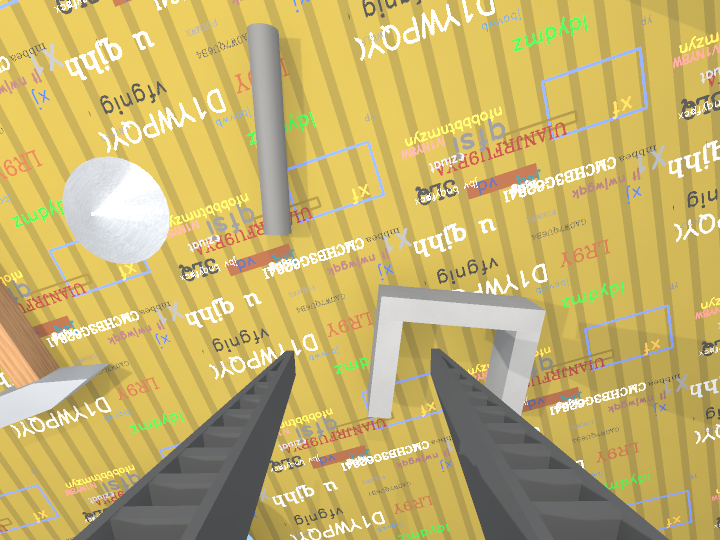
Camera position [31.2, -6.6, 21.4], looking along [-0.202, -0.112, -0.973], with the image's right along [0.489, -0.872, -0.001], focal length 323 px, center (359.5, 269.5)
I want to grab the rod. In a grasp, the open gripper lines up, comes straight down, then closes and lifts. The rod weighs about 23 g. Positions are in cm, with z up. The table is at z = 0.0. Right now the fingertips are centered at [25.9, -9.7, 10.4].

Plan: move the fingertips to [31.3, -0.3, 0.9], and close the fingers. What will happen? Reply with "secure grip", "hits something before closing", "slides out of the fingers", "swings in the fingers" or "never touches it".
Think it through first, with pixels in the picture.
Open fingertips: [225, 138] and [310, 137]
Their height above the table: 0.9 cm
Way in: clear.
The fingers overlap it by 0.8 cm from their tips.
Width at the pads: 1.6 cm
Once gripped, the pads press on it about 5° from head-on.
Weight: about 23 g
Center of mass: [270, 139], 0.1 cm horizontally from the middle of where it's gripped
The pads can hold that.
Answer: secure grip
